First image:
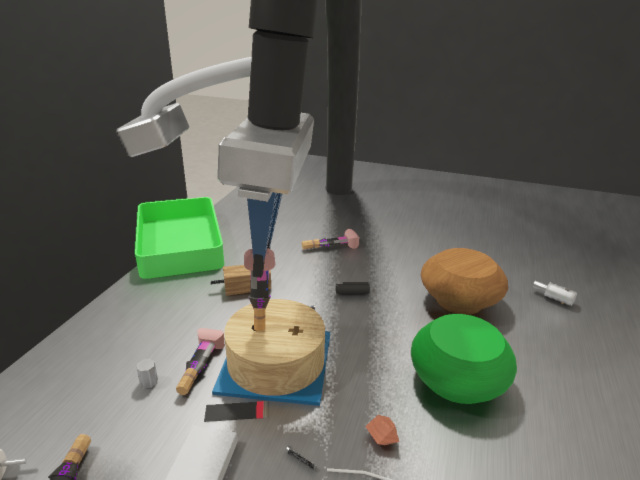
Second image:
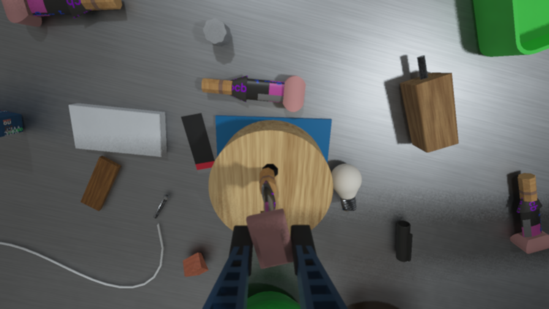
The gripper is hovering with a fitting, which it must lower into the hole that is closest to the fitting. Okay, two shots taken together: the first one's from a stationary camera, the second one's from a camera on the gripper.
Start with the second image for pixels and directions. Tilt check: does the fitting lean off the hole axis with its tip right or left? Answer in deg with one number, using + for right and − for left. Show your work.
Tip at (267, 174)
50 mm back along its center line: (269, 209)
If it were straight, that would be at (262, 208)
The difference has a component of 6.6 px right
At about 1.71 px/mm, that's 6.6 / 1.71 = 3.9 mm
Its back end leans asin(3.9 / 50) = 4° that way, so its tip points left
Final answer: -4
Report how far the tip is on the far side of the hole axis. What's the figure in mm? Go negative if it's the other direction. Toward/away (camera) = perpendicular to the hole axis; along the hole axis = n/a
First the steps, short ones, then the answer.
The second image: tip at (267, 174), hole at (270, 171)
The first image: tip at (259, 328), hole at (257, 327)
Let g be the gap along the axis, d the offset away from the second image's camera, and s the offset to the right in the second image
s ≈ -2.1 mm
In the second image it looks 2.8 mm out along the axis: 0.38 g + 0.92 d + 0.01 s = 2.8
In the first image it looks -0.9 mm out along the axis: 0.78 g - 0.21 d + 0.59 s = -0.9
Solving: g = 1.1 mm, d = 2.6 mm
Final answer: 2.6
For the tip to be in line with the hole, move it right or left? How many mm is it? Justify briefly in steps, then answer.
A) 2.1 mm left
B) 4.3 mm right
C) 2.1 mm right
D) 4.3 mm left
Tip at (267, 174), hole at (270, 171)
Gap along the axis ≈ 1.1 mm
Pushed straight in, it lands at (267, 173)
Its miss has a component of 2.7 px left
Scale that way ≈ 1.29 px/mm
Offset = 2.7 / 1.29 = 2.1 mm
Final answer: C
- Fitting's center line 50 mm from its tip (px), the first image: (259, 283)
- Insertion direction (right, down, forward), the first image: [-0.02, 0.88, 0.48]
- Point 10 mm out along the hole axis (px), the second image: (269, 176)
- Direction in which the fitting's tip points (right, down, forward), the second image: [-0.06, -0.34, 0.94]
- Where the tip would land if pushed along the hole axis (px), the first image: (259, 329)
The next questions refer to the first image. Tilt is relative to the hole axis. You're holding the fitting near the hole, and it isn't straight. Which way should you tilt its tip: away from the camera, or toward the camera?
away
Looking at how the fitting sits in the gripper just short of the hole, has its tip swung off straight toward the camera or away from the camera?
Its tip has swung 4° toward the camera.
